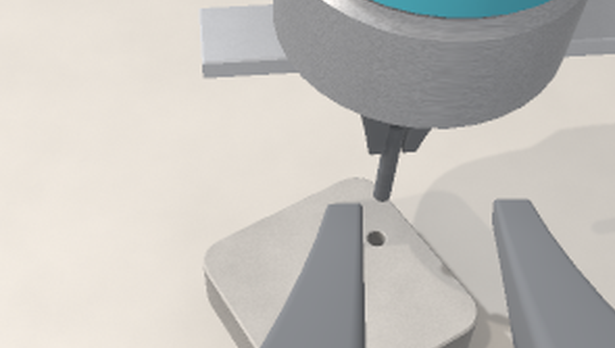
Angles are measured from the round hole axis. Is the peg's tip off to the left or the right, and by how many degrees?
The left, 2°
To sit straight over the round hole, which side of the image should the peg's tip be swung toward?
Right
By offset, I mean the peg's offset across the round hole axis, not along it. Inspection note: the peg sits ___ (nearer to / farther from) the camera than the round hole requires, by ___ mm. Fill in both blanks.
Nearer to, 3 mm
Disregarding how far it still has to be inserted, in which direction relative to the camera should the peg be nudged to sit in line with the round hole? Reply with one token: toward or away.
away
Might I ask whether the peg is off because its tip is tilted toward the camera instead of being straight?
No
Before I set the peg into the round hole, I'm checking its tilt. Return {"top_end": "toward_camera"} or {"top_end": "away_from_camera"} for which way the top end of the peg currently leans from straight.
{"top_end": "toward_camera"}
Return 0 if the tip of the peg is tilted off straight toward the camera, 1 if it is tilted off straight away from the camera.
1
